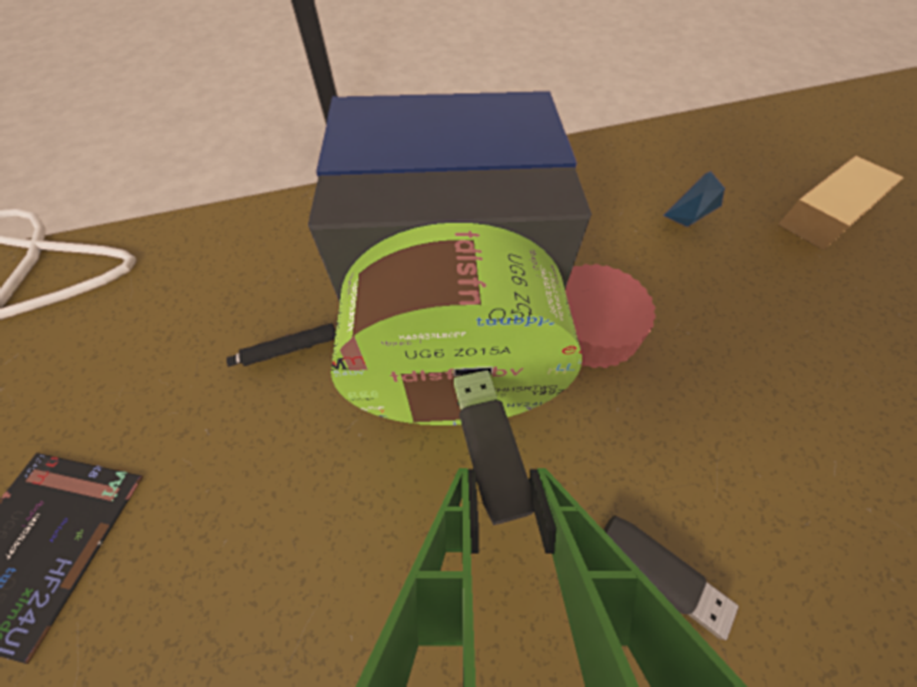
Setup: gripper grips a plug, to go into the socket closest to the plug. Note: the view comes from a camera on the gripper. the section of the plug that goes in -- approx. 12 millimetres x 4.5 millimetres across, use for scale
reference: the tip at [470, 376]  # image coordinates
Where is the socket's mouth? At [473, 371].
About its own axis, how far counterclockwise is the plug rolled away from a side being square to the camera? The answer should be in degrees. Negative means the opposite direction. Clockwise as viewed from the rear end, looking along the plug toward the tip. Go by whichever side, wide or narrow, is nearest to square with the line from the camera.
-9

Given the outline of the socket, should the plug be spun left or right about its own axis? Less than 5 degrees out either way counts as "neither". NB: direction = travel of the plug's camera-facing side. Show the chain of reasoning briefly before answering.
Across its tip, its midline runs from [453, 380] to [487, 372]
Matched to the socket, that would run from [453, 380] to [487, 372]
So it's rolled about 0°
=> neither

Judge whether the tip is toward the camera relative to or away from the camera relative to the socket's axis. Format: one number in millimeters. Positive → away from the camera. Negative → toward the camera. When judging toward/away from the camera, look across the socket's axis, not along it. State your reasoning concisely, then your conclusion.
Tip at [470, 376], socket at [473, 371]
Gap along the axis ≈ 1.2 mm
Pushed straight in, it lands at [470, 373]
Its miss has a component of 1.6 px away from the camera
Scale that way ≈ 1.39 px/mm
Offset = 1.6 / 1.39 = 1.2 mm
=> 1.2

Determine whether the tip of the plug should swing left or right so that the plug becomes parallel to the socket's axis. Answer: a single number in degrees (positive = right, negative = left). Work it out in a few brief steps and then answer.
Tip at [470, 376]
30 mm back along its center line: [496, 462]
If it were straight, that would be at [478, 465]
The difference has a component of 18.6 px right
At about 3.35 px/mm, that's 18.6 / 3.35 = 5.6 mm
Its rear end leans asin(5.6 / 30) = 11° that way, so its tip points left
=> 11

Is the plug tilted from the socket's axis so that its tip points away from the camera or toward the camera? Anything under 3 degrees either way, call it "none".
none
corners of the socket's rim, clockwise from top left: [455, 369], [491, 367], [490, 374], [455, 375]
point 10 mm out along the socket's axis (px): [475, 398]
